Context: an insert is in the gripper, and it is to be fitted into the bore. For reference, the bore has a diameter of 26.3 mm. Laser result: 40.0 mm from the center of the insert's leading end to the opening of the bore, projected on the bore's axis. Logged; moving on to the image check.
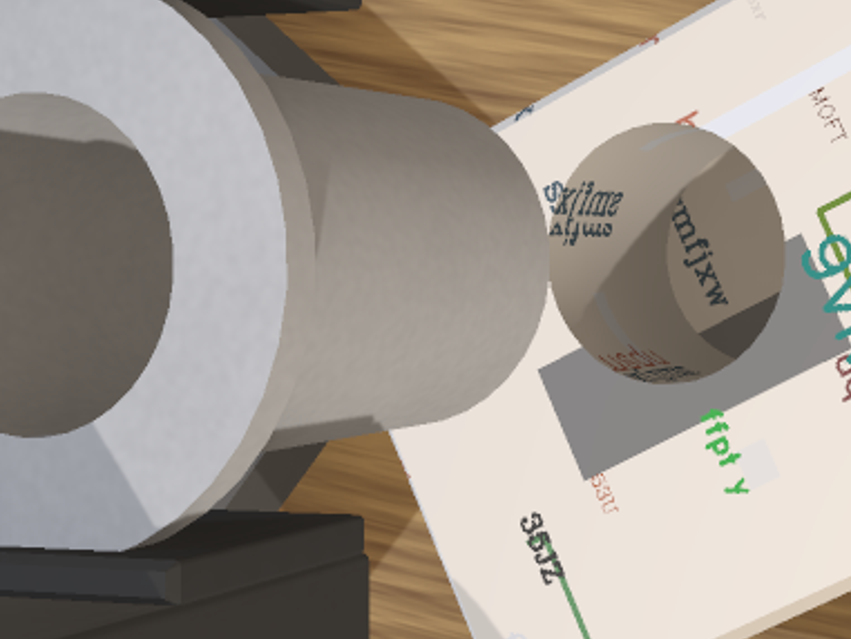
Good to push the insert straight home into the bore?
Not yet. Shift the insert 0.8 mm away from the viewer. Then guide it straight in.
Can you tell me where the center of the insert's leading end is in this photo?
(404, 261)
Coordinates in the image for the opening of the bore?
(664, 253)
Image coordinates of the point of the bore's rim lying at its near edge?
(785, 252)
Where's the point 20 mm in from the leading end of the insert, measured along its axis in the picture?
(182, 263)
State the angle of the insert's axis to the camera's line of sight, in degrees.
38°
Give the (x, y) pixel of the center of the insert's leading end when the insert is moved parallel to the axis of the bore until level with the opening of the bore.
(670, 259)
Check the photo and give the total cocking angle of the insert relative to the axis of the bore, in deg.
0°
